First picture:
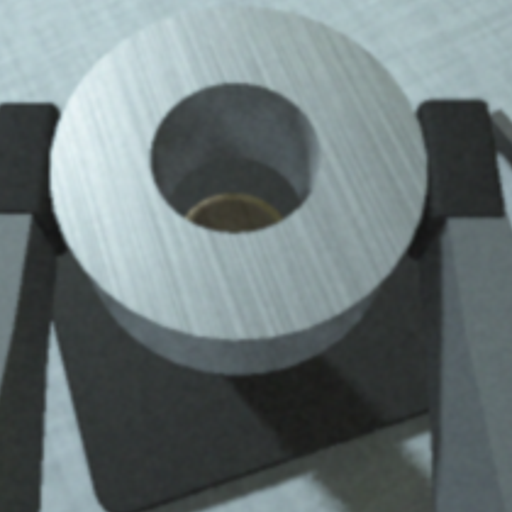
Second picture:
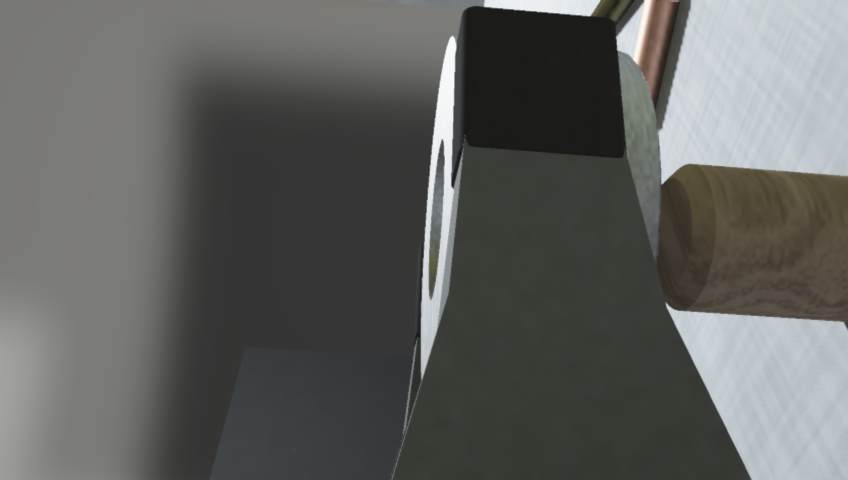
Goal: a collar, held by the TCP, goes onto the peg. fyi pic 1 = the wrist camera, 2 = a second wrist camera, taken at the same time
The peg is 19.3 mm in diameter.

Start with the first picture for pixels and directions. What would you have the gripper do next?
It's lined up and straight, so slide it straight on.
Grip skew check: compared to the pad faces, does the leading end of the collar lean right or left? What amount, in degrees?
0 degrees
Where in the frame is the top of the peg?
(233, 242)
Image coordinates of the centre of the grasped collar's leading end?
(234, 219)
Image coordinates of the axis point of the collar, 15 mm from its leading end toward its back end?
(234, 174)
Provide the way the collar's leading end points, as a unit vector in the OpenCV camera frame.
[0.08, 0.42, 0.91]
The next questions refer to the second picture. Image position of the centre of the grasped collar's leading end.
(594, 231)
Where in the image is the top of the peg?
(666, 236)
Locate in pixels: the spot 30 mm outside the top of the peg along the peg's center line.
(438, 219)
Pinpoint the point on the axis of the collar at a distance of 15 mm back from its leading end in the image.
(479, 222)
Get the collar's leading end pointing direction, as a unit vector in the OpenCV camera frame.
[1.00, 0.07, 0.05]
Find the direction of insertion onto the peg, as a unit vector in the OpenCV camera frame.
[1.00, 0.07, 0.05]
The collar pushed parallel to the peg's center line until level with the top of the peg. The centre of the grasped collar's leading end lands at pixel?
(666, 236)
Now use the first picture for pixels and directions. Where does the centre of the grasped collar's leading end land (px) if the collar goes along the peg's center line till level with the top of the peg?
(233, 242)
